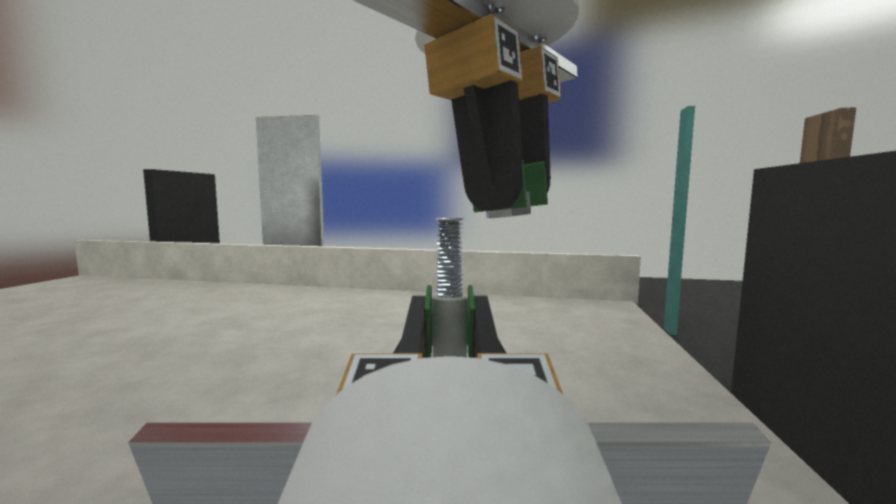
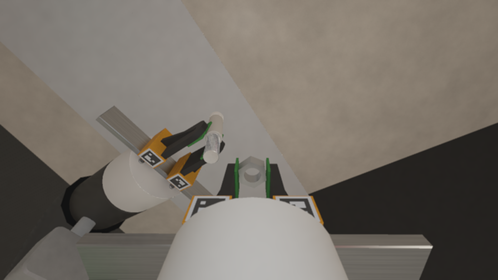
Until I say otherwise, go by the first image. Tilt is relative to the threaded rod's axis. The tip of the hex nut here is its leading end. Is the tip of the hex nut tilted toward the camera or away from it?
away

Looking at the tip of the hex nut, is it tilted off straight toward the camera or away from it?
Away

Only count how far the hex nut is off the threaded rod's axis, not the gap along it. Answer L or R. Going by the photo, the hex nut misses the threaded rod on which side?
R

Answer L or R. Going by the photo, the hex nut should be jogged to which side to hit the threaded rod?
L

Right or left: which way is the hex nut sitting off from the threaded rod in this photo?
right

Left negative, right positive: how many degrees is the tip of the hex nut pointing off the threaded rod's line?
5.9°

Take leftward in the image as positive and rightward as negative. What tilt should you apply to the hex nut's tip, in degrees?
5.9°

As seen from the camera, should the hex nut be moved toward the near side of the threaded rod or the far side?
near
